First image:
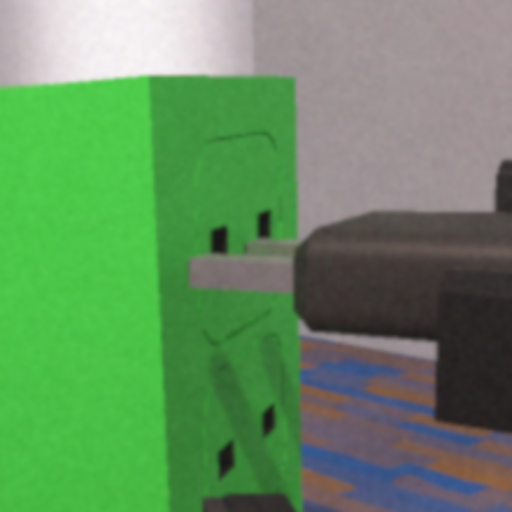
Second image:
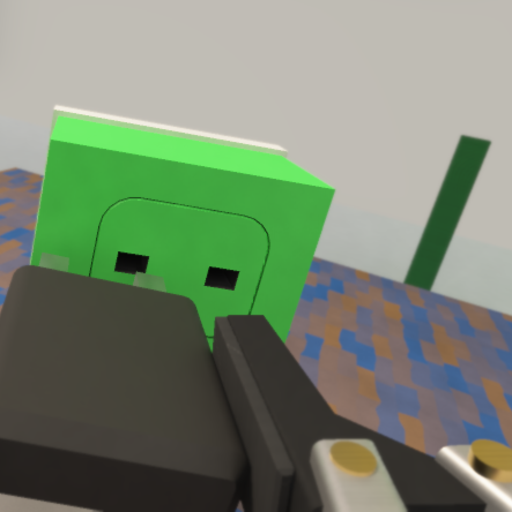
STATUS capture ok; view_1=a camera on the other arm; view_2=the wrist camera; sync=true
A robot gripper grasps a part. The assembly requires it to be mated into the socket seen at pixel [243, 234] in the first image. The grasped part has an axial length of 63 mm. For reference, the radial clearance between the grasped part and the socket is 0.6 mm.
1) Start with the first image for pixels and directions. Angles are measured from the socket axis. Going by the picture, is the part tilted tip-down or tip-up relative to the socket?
tip-up

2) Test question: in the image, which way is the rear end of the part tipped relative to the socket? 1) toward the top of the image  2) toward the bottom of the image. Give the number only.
2

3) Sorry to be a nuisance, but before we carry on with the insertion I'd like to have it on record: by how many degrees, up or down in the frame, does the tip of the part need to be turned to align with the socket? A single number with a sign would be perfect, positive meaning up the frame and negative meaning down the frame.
-1.6°

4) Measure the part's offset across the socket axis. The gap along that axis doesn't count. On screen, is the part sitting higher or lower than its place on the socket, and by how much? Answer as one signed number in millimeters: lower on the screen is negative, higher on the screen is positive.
-4 mm

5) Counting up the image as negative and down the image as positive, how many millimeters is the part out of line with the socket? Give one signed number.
+4 mm

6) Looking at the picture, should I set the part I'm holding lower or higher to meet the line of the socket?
higher

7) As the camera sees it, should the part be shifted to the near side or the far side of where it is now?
the far side

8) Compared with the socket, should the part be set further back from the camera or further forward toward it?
Further back

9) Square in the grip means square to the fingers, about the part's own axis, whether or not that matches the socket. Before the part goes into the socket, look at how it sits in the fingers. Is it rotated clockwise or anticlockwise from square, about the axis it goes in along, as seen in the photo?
It's rotated clockwise from square.

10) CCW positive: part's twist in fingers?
-13.1°

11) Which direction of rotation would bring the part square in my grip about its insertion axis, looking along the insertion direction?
Counterclockwise

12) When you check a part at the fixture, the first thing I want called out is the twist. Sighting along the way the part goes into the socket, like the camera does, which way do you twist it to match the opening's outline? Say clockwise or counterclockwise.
counterclockwise
